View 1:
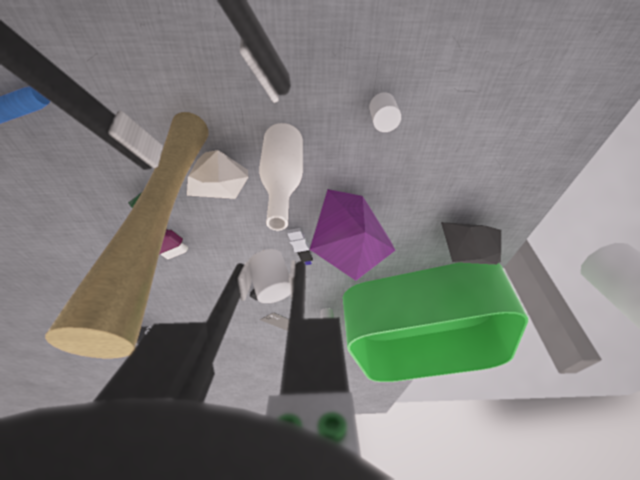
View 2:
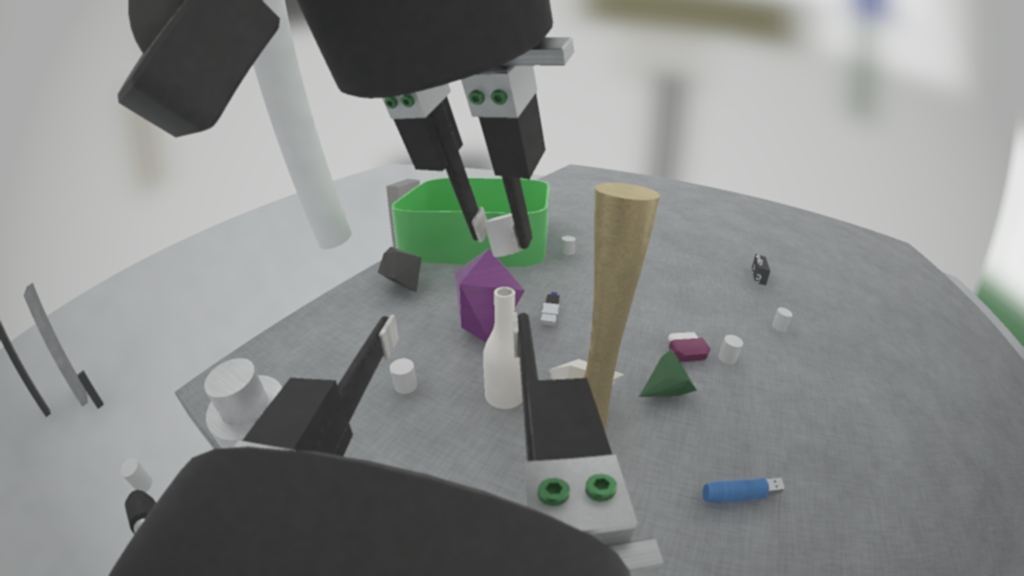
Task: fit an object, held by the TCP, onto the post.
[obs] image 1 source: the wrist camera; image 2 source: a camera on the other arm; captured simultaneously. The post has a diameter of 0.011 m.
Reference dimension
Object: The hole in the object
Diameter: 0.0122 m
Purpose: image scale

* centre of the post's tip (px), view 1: (277, 223)
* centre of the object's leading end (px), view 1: (264, 259)
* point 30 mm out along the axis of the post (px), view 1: (273, 270)
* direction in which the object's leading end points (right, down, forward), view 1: [-0.37, -0.76, 0.53]
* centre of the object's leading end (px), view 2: (509, 252)
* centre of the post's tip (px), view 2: (504, 291)
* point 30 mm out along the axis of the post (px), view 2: (504, 241)
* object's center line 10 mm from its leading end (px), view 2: (503, 233)
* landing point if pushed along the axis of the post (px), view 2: (508, 295)
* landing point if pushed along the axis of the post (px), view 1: (268, 220)
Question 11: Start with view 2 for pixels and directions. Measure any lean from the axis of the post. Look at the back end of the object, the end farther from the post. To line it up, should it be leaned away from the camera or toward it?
Toward it
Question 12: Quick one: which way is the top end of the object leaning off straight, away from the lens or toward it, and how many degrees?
Away from the lens, 14°
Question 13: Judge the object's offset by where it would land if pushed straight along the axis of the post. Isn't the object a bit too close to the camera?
Yes
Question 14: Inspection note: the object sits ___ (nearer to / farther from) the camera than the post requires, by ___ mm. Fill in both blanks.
Nearer to, 4.1 mm
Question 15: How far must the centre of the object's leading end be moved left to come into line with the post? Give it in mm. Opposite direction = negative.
2.4
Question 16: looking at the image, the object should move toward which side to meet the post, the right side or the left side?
the left side
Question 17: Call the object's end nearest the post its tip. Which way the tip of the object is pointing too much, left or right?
It points too much to the right.
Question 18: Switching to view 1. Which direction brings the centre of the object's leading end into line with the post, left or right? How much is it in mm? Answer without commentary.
4.3 mm right
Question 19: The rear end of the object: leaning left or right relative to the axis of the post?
right
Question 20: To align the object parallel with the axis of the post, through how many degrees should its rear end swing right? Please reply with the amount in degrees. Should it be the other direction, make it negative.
-20
